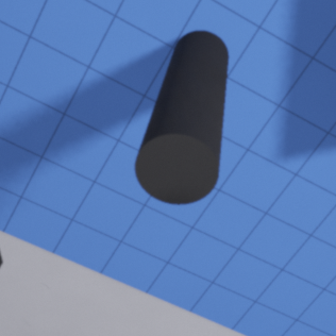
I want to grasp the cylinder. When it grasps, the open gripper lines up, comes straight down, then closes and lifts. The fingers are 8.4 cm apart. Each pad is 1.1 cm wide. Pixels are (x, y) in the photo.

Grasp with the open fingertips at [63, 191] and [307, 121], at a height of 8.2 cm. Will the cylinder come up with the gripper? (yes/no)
yes
